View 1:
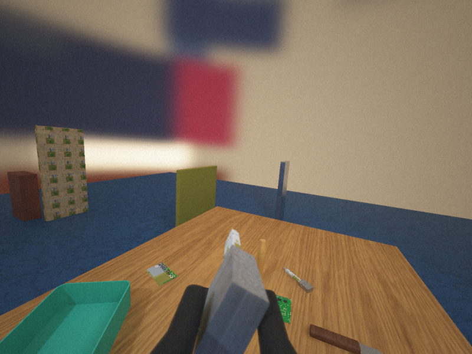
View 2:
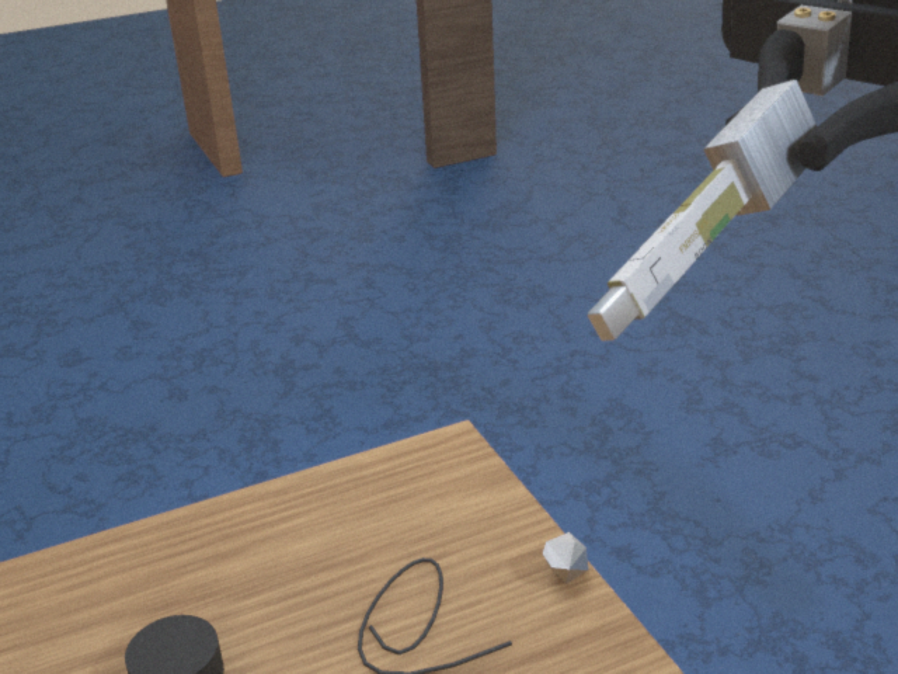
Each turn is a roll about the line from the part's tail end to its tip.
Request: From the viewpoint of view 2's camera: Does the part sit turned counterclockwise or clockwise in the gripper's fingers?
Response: Counterclockwise
